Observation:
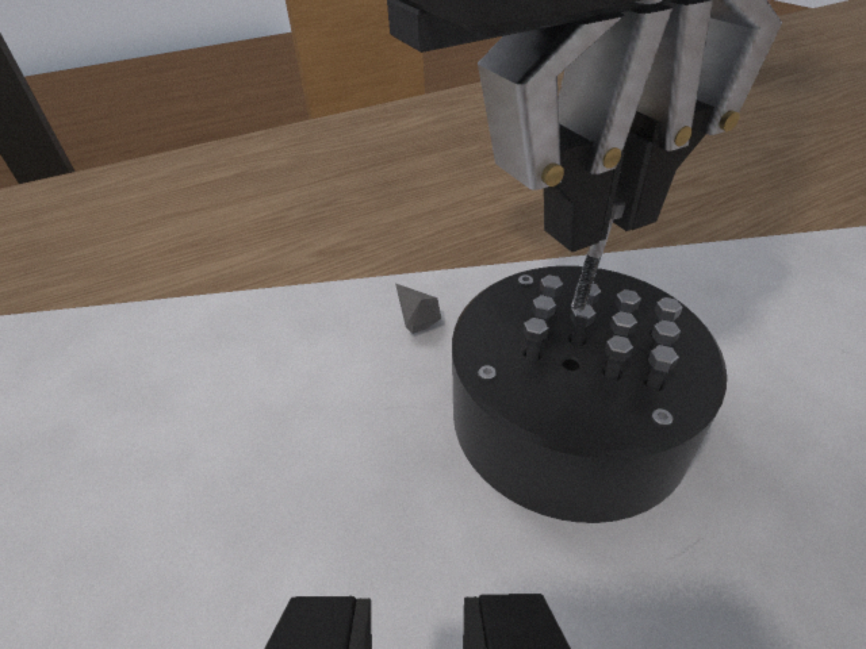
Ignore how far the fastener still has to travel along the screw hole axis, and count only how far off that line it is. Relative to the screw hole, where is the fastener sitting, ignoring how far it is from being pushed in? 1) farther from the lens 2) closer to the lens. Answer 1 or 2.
1
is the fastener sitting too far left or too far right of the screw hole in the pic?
too far left
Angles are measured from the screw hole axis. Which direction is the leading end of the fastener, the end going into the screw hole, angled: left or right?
left
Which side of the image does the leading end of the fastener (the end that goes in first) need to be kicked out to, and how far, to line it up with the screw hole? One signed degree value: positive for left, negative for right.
-6°
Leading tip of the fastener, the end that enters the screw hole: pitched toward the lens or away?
Toward the lens
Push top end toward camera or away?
toward
